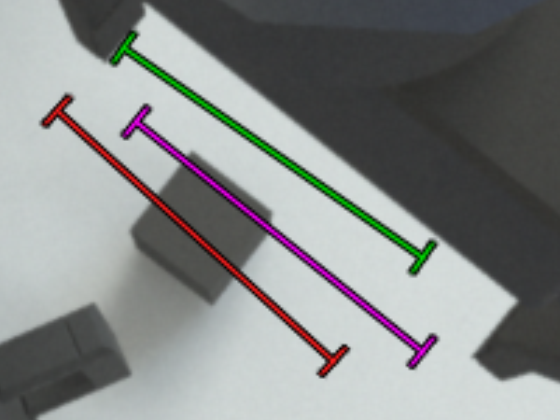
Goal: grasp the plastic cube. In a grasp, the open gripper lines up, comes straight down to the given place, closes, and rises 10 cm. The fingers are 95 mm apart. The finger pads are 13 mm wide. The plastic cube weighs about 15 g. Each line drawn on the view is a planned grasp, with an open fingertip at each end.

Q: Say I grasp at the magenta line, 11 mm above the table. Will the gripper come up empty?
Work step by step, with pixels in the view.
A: Open fingertips: (136, 121) and (422, 351)
Way in: clear.
The fingers overlap it by 15 mm from their tips.
Width at the pads: 26 mm
Once gripped, the pads press on it about 5° from head-on.
Weight: about 15 g
Center of mass: (202, 230), 11 mm horizontally from the middle of where it's gripped
The pads can hold that.
Answer: No.
